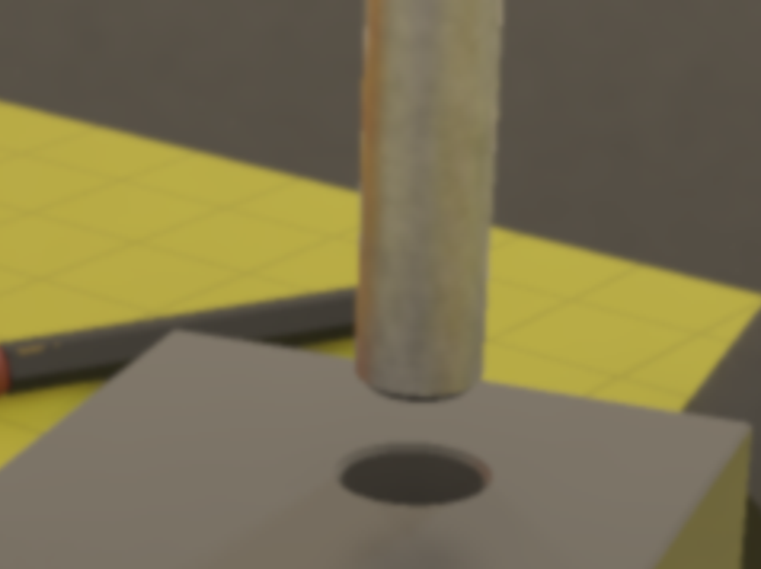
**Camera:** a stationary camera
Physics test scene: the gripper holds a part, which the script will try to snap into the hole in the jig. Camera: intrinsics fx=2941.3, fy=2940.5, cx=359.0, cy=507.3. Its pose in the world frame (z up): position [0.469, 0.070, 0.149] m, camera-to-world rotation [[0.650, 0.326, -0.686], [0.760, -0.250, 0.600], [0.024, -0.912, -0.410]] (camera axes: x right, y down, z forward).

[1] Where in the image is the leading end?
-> [418, 383]
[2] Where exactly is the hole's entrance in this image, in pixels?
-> [412, 473]
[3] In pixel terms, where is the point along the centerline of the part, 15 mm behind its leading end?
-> [427, 177]
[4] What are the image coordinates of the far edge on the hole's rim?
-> [413, 445]
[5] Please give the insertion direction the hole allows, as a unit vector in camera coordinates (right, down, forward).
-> [-0.02, 0.91, 0.41]
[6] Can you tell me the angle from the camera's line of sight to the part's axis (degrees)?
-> 68
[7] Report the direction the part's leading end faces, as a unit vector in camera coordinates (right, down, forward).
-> [-0.03, 0.91, 0.41]
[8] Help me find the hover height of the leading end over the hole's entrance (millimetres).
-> 6.9
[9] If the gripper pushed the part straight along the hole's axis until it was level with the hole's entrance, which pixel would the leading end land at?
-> [415, 473]
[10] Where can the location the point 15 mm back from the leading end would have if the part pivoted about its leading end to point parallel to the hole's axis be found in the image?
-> [425, 177]
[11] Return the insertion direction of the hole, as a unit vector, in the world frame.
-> [0.00, 0.00, -1.00]
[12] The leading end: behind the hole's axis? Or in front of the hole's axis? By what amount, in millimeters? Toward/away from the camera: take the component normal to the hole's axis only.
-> 0.0 mm
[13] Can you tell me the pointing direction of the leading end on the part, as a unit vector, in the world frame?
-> [0.00, 0.00, -1.00]
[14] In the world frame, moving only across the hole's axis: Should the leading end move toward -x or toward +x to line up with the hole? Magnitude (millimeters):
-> 0.2 mm -x
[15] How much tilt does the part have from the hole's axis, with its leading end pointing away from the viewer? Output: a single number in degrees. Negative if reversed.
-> 0
